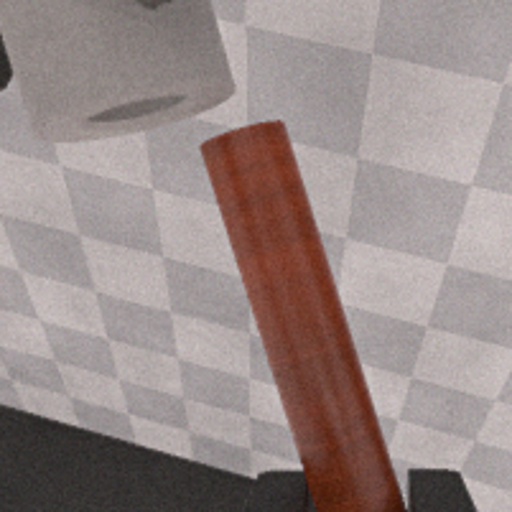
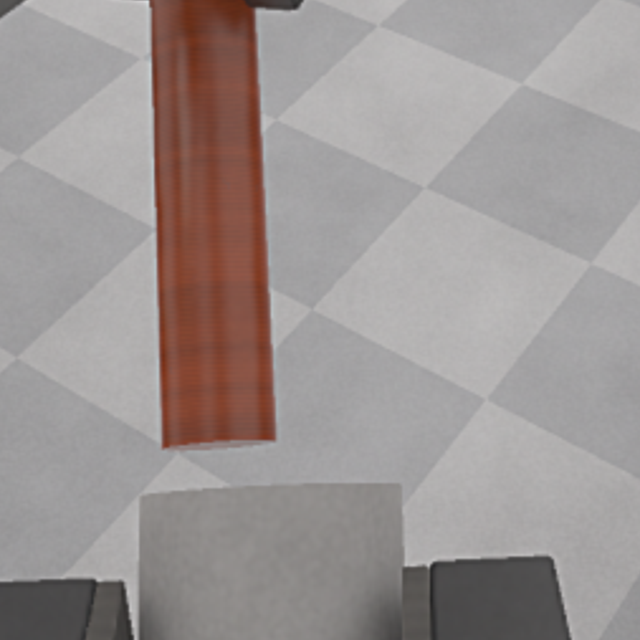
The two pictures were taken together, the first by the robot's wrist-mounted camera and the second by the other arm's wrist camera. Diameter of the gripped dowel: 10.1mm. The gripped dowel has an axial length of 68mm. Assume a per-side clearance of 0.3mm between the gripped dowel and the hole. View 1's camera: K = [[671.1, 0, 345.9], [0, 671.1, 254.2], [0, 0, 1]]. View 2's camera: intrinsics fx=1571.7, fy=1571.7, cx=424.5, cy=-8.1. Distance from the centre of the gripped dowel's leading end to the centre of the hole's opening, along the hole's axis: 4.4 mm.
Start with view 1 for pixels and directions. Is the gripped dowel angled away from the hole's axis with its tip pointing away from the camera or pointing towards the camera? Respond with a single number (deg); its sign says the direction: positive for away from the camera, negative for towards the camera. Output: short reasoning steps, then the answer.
If it were straight, the gripped dowel would be seen about 82° from end-on
It's seen about 81° from end-on
Its tail end leans 82 - 81 = 1° towards the camera, so its tip points away from the camera
Final answer: 1
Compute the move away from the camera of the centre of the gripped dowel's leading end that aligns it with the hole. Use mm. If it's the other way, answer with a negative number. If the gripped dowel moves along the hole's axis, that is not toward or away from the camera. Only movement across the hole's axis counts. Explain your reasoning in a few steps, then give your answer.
View 1: tip at [242, 135], hole at [139, 113]
View 2: tip at [219, 445], hole at [271, 490]
Let g be the gap along the axis, d the offset away from view 1's camera, and s the offset to the right in view 1
s ≈ 10.0 mm
In view 1 it looks 4.9 mm out along the axis: 0.98 g + 0.2 d - 0.01 s = 4.9
In view 2 it looks -4.5 mm across the axis (right is positive): 0.7 d - 0.71 s = -4.5
Solving: g = 4.3 mm, d = 3.7 mm
Final answer: -3.7
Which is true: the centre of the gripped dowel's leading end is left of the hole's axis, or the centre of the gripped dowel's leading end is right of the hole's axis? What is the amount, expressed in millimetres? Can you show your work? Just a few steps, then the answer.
Tip at [242, 135], hole at [139, 113]
Gap along the axis ≈ 4.4 mm
Pushed straight in, it lands at [231, 97]
Its miss has a component of 92.7 px right
Scale that way ≈ 9.29 px/mm
Offset = 92.7 / 9.29 = 10.0 mm
Final answer: 10.0 mm right
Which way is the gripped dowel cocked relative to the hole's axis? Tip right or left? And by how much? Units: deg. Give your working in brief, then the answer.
Tip at [242, 135]
30 mm back along its center line: [321, 384]
If it were straight, that would be at [315, 384]
The difference has a component of 5.6 px right
At about 8.6 px/mm, that's 5.6 / 8.6 = 0.7 mm
Its tail end leans asin(0.7 / 30) = 1° that way, so its tip points left
Final answer: 1 deg left
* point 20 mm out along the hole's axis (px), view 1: [194, 295]
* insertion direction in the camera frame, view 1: [-0.27, -0.96, -0.08]
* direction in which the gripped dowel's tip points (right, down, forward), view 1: [-0.30, -0.95, -0.05]
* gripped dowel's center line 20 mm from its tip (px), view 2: [211, 219]
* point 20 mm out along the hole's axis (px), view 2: [268, 245]
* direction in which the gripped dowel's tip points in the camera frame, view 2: [0.08, 0.94, -0.33]
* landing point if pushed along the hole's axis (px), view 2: [219, 497]
